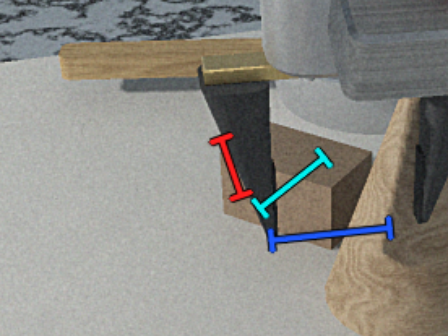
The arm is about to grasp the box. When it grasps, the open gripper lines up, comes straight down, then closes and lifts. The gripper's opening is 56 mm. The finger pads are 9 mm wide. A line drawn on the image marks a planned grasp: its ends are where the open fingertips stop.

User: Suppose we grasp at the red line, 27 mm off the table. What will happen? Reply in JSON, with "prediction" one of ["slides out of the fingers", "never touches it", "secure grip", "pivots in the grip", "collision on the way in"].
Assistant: {"prediction": "slides out of the fingers"}
